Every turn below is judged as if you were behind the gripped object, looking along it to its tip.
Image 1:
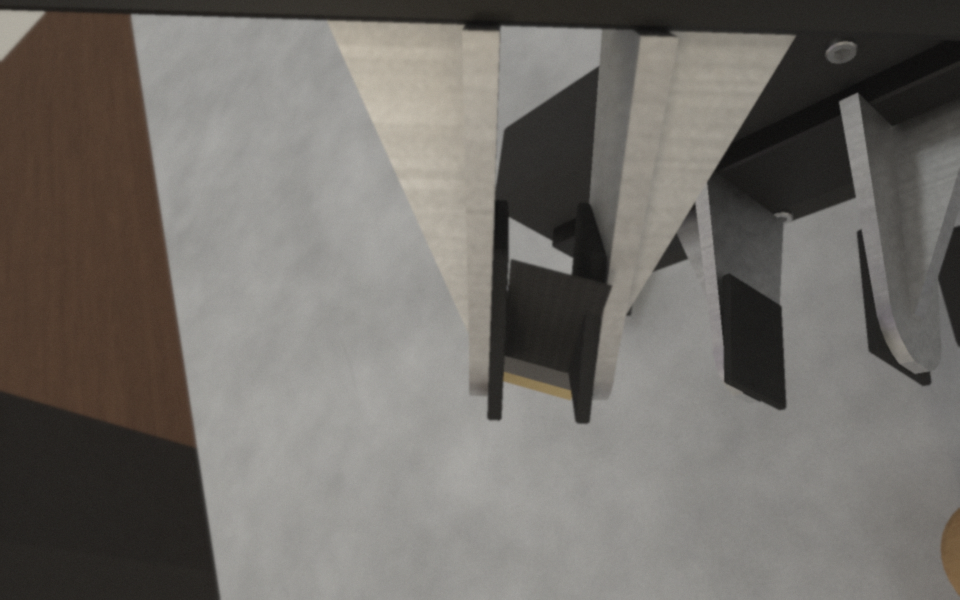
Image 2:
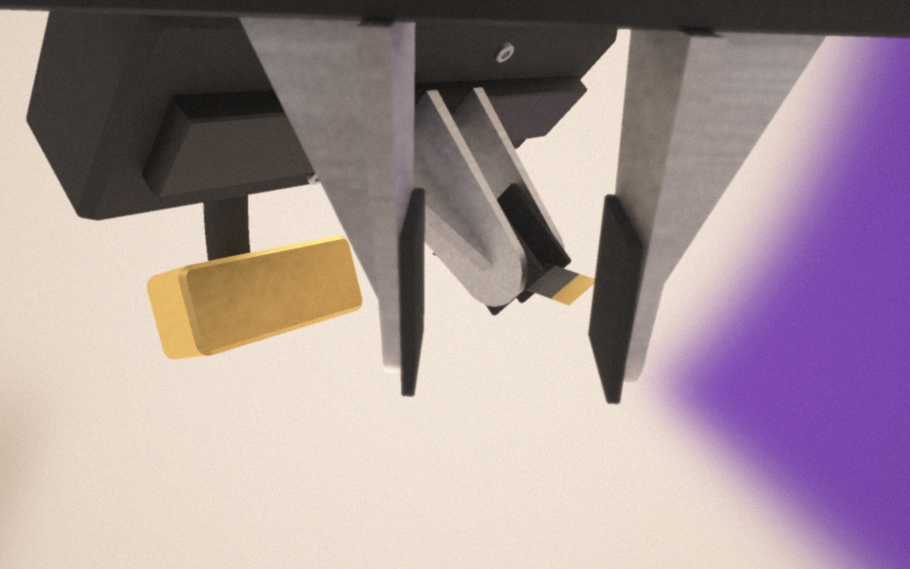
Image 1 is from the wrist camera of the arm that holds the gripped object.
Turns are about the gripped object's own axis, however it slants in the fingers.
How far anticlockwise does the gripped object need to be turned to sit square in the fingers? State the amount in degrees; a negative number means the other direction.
14
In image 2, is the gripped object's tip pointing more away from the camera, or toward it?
Toward
